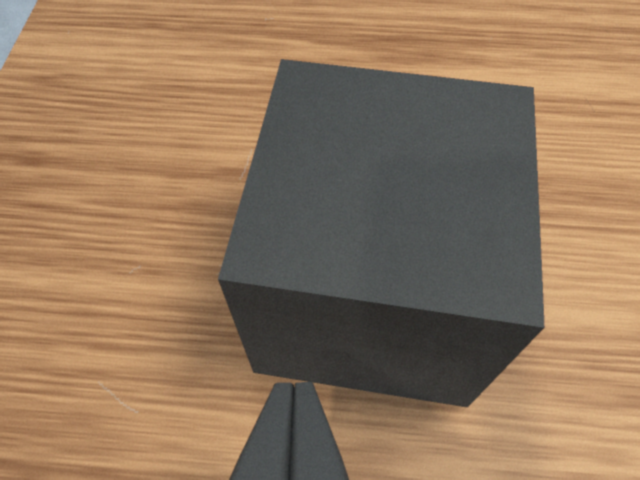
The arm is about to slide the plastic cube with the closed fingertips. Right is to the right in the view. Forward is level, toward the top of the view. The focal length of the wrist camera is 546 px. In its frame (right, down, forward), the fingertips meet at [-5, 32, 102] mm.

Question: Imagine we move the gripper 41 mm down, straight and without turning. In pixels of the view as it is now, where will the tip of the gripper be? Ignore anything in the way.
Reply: [302, 449]

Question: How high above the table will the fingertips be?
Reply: 13 mm

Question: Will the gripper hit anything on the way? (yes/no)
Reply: no

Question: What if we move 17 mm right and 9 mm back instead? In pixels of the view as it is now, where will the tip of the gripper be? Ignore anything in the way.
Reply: [389, 467]

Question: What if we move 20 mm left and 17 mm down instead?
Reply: [206, 431]

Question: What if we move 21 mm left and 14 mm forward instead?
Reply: [192, 339]

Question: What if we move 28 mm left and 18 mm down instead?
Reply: [169, 432]

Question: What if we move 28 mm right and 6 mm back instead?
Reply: [451, 447]
